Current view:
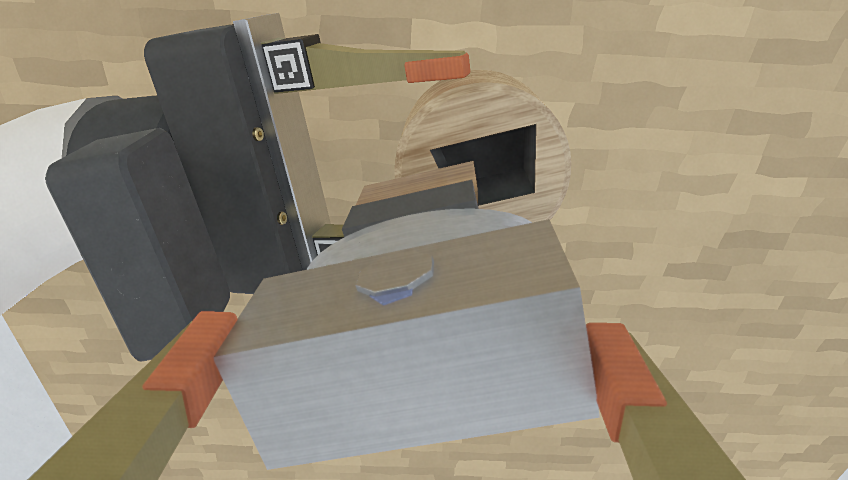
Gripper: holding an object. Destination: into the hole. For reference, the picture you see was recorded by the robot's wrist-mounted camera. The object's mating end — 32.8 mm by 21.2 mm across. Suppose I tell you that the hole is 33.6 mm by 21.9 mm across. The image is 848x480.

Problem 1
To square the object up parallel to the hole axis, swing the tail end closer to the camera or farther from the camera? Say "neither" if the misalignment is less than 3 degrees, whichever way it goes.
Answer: neither

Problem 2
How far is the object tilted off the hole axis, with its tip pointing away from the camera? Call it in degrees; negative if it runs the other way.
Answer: -0.1

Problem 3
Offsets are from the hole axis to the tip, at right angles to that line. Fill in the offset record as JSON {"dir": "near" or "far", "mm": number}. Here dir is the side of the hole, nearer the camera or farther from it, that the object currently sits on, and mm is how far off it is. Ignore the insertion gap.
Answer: {"dir": "far", "mm": 5}

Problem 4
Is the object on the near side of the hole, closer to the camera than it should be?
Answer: No
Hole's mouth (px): (489, 170)
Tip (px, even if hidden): (427, 200)
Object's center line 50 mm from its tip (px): (419, 277)
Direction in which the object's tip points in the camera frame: [0.04, -0.41, 0.91]
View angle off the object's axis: 20.2 degrees
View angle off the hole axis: 17.4 degrees
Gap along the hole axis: 9 mm
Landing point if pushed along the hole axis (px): (428, 190)
